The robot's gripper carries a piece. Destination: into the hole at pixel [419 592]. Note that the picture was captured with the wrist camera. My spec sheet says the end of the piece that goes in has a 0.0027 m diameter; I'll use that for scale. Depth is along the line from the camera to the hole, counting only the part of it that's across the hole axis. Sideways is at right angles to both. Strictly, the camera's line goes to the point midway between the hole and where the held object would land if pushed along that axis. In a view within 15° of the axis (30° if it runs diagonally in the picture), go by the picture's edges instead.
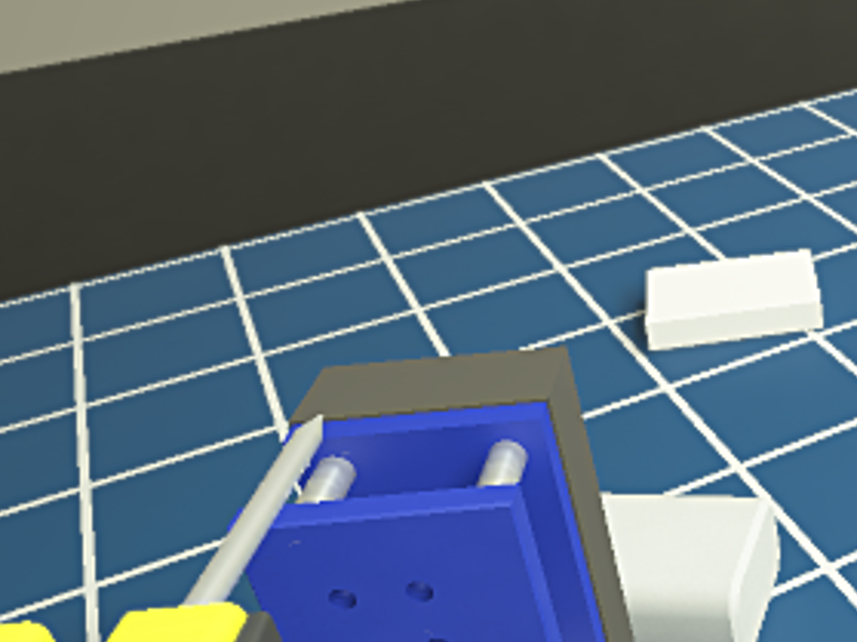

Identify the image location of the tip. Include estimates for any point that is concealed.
[321, 415]

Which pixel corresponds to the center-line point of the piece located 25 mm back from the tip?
[221, 574]

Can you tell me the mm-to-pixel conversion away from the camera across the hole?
6.2

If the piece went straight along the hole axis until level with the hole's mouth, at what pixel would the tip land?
[356, 358]

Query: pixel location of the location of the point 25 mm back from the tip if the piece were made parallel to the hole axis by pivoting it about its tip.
[223, 575]

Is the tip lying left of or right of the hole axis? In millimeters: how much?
Left, 18 mm

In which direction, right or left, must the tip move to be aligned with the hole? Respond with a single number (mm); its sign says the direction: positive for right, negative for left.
18

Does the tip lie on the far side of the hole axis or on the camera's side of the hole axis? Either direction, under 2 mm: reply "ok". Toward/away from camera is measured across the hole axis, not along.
Camera's side

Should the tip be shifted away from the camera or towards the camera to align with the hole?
Away

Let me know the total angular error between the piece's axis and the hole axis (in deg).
0.2 deg
